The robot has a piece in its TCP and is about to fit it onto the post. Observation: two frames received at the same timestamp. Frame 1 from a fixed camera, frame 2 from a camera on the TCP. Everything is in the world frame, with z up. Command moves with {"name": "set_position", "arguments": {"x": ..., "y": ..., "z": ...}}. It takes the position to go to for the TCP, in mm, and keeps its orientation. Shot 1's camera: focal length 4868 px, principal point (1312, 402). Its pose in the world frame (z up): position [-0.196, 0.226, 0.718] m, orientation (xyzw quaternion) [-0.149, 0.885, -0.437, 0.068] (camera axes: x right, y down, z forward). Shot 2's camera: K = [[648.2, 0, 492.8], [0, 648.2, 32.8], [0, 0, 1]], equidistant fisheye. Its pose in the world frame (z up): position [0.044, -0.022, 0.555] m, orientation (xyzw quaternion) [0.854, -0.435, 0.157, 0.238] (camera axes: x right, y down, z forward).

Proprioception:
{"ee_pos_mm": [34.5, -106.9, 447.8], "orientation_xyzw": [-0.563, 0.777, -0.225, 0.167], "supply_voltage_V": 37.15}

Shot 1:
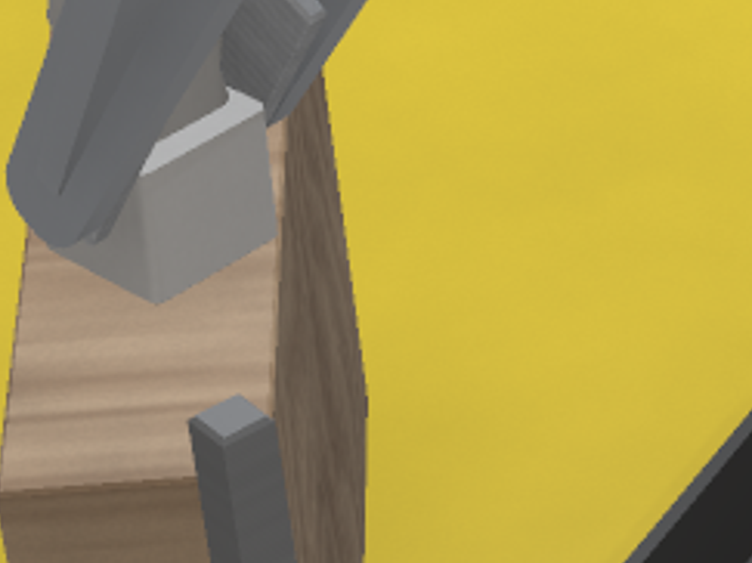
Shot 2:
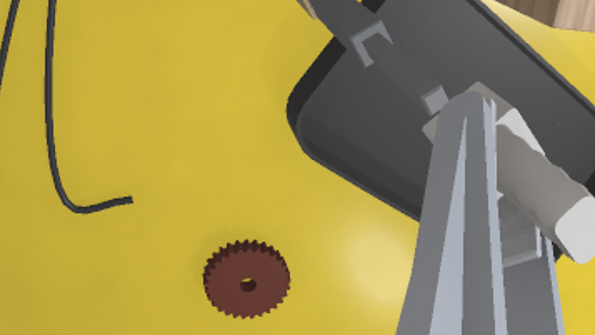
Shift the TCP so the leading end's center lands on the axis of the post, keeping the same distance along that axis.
{"name": "set_position", "arguments": {"x": 33.7, "y": -112.4, "z": 447.8}}
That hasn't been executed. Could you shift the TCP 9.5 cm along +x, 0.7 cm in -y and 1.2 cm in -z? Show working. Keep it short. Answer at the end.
Now at [34.5, -106.9, 447.8]
Move by [95.0, -7.0, -12.0]
x: 34.5 + 95.0 = 129.5
y: -106.9 - 7.0 = -113.9
z: 447.8 - 12.0 = 435.8
Answer: {"name": "set_position", "arguments": {"x": 129.5, "y": -113.9, "z": 435.8}}
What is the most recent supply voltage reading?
37.15 V
